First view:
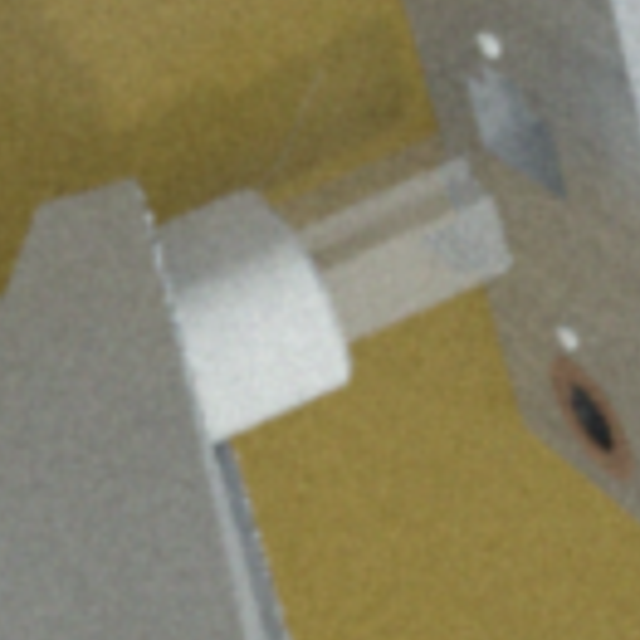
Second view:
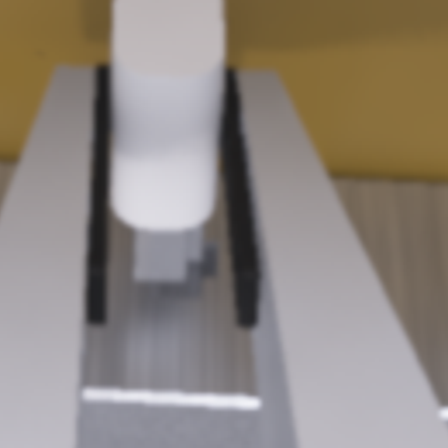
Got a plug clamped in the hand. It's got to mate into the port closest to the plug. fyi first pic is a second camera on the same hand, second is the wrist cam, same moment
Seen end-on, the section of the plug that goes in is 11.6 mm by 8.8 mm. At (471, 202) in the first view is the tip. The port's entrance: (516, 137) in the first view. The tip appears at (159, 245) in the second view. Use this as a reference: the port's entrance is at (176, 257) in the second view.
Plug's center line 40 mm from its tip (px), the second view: (168, 38)
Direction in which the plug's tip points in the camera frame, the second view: [0.00, 0.74, 0.67]
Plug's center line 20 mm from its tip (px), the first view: (241, 306)
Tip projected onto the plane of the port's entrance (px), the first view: (534, 169)
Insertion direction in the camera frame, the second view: [0.00, 0.67, 0.74]

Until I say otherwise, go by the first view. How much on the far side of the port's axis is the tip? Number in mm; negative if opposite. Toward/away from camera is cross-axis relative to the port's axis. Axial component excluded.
-0.2
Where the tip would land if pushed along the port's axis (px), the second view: (158, 267)

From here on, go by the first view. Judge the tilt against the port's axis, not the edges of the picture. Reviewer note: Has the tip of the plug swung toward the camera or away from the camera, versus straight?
The tip has swung 5° toward the camera.
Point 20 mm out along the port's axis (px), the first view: (299, 248)

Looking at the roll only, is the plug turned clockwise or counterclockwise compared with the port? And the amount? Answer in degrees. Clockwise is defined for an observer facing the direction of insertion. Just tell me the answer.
Counterclockwise, 2°

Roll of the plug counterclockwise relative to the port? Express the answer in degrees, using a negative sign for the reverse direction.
+2
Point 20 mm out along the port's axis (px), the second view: (181, 177)

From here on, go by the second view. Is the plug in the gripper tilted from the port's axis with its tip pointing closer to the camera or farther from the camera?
Closer

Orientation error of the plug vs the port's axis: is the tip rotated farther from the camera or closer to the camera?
Closer
